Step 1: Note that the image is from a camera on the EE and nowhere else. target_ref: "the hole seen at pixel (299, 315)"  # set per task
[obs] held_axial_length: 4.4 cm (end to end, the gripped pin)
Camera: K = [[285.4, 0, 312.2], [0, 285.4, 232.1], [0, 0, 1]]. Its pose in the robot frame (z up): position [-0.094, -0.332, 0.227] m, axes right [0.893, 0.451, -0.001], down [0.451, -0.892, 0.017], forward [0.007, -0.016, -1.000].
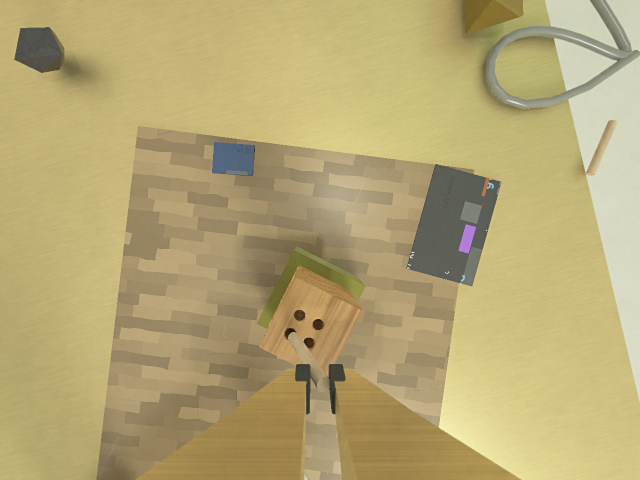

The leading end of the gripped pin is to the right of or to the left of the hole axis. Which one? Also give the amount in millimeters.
left, 1.2 mm
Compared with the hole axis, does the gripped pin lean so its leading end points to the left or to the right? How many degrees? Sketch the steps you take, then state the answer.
Leading end at (293, 337)
30 mm back along its center line: (311, 365)
If it were straight, that would be at (288, 366)
The difference has a component of 23.3 px to the right
At about 2.46 px/mm, that's 23.3 / 2.46 = 9.5 mm
Its rear end leans asin(9.5 / 30) = 18° that way, so its leading end points to the left
Final answer: left, 18°
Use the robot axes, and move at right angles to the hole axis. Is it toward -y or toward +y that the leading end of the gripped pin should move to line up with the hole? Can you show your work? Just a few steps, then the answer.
Move to the right ≈ 1.2 mm, along [0.95, 0.30, 0.00]
Move further from the camera ≈ -11.2 mm, along [0.30, -0.95, 0.00]
y: 1.2 × 0.3 + -11.2 × -0.95 = 11.0 mm
Final answer: +y
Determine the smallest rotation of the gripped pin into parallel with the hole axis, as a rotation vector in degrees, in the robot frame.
[7, -17, 0]
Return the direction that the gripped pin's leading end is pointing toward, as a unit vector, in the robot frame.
[-0.29, -0.12, -0.95]
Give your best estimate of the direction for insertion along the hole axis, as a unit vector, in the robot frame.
[0.00, 0.00, -1.00]
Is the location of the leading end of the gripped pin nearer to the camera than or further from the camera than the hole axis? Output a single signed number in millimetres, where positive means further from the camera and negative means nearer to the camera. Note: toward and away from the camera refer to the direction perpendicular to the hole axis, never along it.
11.2
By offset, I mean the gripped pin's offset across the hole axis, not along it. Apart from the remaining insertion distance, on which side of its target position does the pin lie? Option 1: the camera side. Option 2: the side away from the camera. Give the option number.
2
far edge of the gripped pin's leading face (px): (292, 342)
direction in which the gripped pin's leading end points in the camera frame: [-0.31, -0.04, 0.95]
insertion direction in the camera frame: [0.00, -0.02, 1.00]
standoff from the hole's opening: 1.0 mm
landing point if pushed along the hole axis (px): (293, 336)
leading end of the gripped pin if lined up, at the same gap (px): (299, 316)
